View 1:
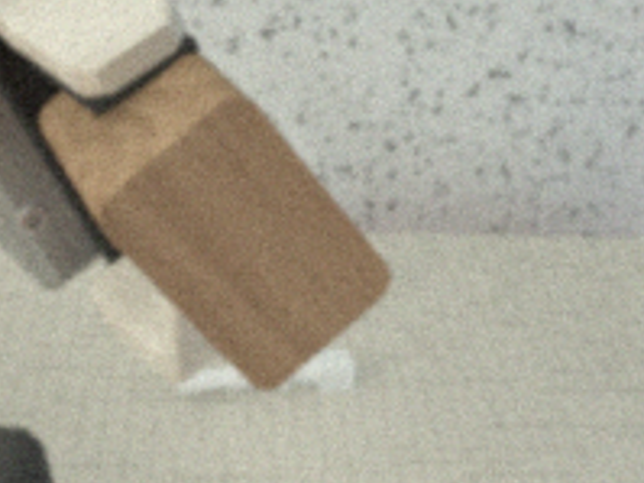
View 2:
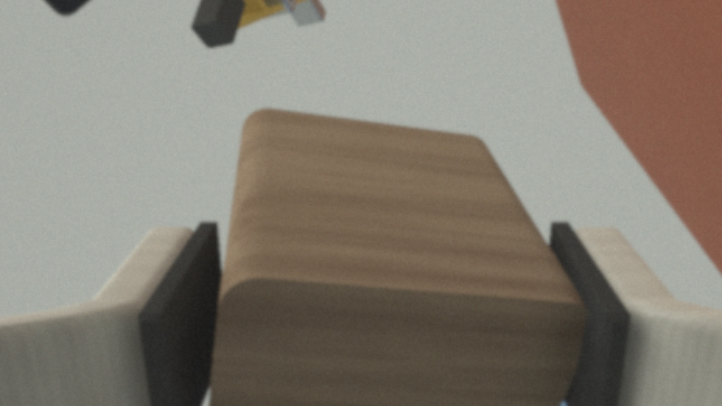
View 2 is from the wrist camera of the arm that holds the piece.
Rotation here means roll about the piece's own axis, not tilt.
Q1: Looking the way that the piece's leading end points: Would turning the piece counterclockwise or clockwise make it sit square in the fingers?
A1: counterclockwise
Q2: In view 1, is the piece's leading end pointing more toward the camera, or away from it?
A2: toward
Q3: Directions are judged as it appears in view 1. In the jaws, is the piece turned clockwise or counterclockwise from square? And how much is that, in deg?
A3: 11° counterclockwise
